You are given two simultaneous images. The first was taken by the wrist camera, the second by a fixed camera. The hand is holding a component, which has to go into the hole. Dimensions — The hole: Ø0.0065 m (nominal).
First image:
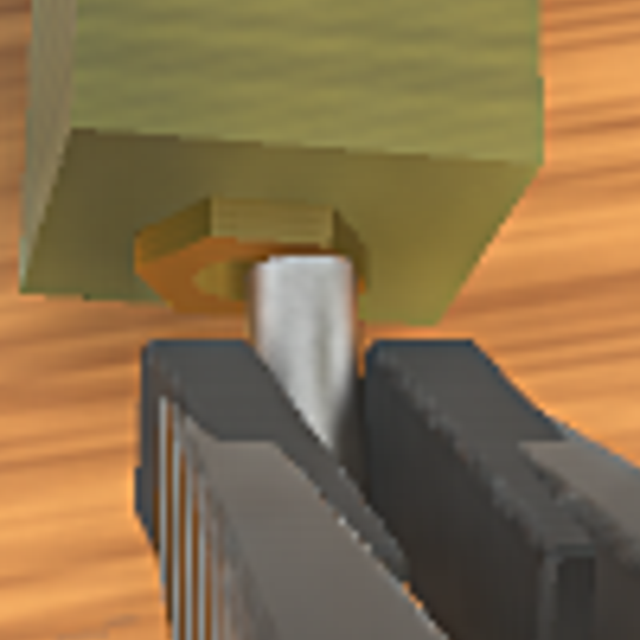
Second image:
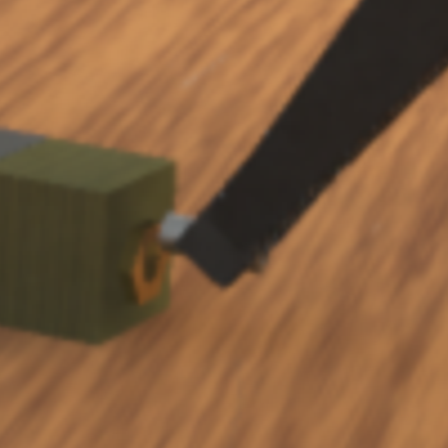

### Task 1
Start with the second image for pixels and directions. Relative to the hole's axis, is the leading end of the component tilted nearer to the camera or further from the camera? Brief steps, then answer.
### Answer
If it were straight, the component would be seen about 67° from end-on
It's seen about 72° from end-on
Its back end leans 72 - 67 = 5° further from the camera, so its leading end points nearer to the camera
So: Nearer
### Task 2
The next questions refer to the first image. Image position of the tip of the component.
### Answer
(300, 273)
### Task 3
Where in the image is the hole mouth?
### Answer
(251, 280)
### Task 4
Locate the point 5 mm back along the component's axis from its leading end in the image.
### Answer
(305, 356)
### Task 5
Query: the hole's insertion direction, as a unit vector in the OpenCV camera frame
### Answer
[0.09, -0.94, 0.33]
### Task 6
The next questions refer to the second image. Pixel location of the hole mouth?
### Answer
(151, 263)
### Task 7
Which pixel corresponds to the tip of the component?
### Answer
(166, 232)
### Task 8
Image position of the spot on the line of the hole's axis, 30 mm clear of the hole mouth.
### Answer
(324, 296)
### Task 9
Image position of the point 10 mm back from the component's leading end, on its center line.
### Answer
(225, 246)
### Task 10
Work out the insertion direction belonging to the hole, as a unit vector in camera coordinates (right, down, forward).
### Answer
[-0.92, -0.23, 0.33]
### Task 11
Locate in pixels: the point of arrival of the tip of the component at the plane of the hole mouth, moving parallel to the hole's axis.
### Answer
(158, 230)
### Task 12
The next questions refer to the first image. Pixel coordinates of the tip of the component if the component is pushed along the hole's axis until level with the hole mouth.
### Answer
(300, 250)
